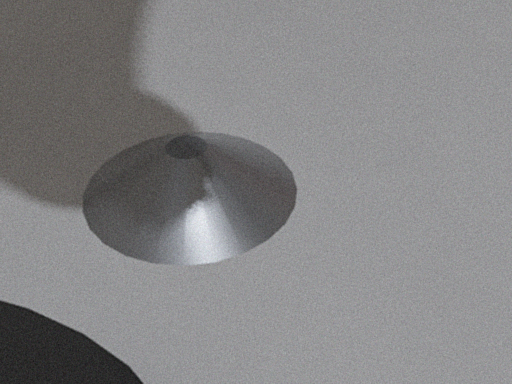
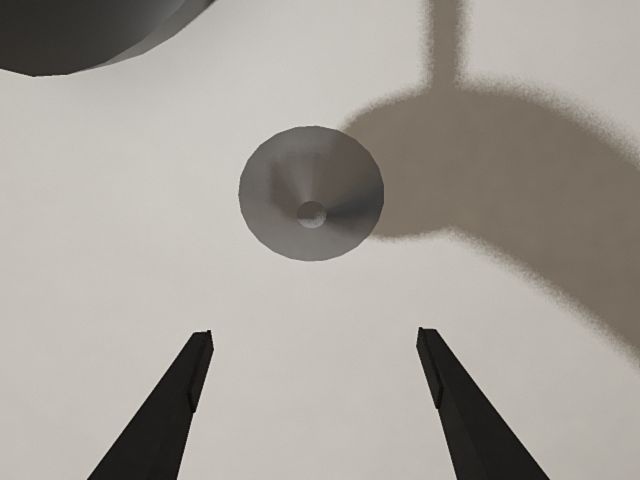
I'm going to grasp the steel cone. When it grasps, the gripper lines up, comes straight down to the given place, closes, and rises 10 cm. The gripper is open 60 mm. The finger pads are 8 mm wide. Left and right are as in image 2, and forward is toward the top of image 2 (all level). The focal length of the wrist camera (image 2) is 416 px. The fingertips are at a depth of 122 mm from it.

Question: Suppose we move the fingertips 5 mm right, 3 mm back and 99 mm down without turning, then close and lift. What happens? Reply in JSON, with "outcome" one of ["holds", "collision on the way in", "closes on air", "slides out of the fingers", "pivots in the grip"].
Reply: {"outcome": "slides out of the fingers"}
